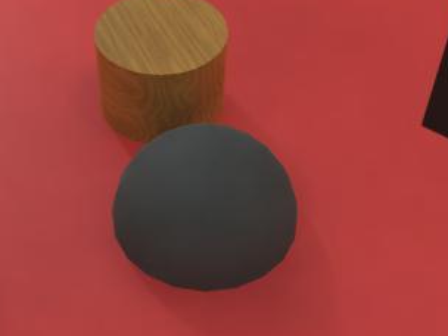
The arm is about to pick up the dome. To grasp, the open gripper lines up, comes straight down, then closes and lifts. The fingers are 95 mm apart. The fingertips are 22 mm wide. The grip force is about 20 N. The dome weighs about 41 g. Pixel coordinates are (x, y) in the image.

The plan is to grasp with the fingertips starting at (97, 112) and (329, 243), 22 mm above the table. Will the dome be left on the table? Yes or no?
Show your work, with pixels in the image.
Way in: clear.
The fingers overlap it by 11 mm from their tips.
They meet a corner or a slope.
That's too steep for friction to hold.
Answer: Yes
